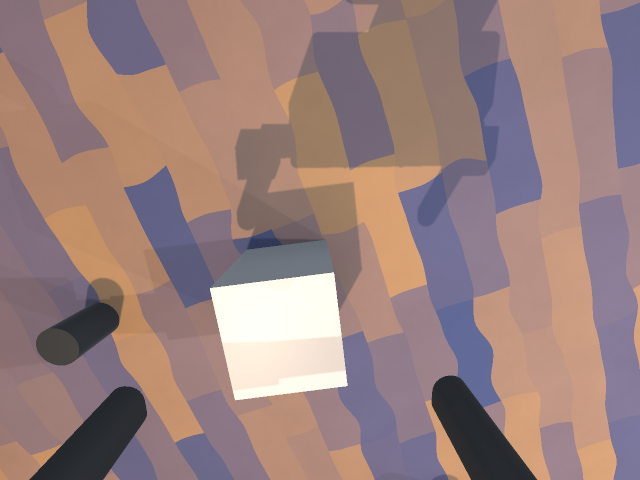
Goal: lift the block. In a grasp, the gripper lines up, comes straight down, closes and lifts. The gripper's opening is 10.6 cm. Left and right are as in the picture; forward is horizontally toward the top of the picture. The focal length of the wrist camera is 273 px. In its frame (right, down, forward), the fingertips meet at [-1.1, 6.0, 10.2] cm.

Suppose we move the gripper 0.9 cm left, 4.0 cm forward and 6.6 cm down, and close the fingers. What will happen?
It slips out as the fingers close.

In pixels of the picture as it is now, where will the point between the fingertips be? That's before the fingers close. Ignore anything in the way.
[283, 250]

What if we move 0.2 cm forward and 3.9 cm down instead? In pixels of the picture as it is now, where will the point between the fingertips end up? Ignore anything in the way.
[296, 336]
